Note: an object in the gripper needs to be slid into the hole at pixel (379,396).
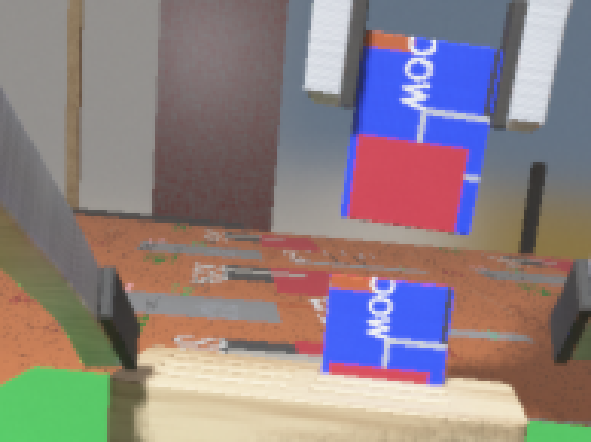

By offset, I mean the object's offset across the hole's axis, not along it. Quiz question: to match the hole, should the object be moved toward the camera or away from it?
Toward it
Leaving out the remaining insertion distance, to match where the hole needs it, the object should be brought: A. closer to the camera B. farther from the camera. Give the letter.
A
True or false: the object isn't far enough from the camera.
False
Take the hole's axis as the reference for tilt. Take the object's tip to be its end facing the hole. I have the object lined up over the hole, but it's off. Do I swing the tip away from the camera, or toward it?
Toward the camera.
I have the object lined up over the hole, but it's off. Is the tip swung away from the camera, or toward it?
Away from the camera.
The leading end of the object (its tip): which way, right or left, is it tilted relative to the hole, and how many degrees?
Left, 2°
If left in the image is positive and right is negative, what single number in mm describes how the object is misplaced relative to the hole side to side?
-1.1 mm
